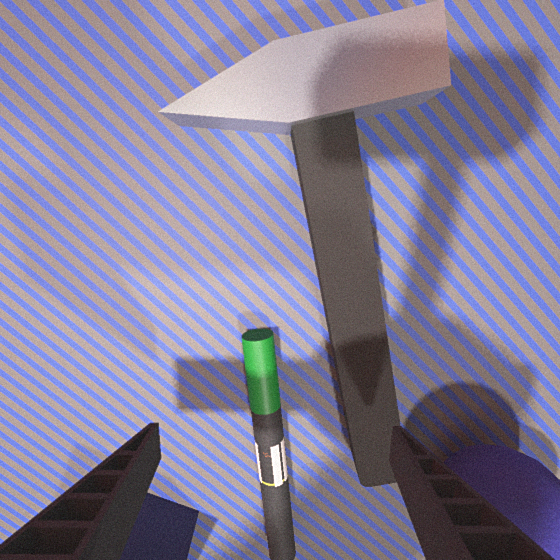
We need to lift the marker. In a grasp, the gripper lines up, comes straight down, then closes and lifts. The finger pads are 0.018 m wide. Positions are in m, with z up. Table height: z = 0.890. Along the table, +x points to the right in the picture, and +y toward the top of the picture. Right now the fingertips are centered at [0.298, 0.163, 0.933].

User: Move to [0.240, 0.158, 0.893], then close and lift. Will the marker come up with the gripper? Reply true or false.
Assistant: false

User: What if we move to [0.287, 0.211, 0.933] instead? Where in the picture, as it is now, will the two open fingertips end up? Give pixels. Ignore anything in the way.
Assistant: [121, 335] and [371, 339]

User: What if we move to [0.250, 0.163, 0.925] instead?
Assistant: [57, 428] and [277, 432]

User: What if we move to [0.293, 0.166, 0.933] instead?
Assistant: [147, 434] and [379, 437]

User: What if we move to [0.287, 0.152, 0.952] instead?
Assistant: [114, 500] and [374, 504]

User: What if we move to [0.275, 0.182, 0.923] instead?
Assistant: [112, 386] and [335, 390]

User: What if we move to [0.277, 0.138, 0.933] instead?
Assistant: [117, 488] and [339, 491]

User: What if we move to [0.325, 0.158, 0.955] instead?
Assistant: [215, 493] and [483, 497]
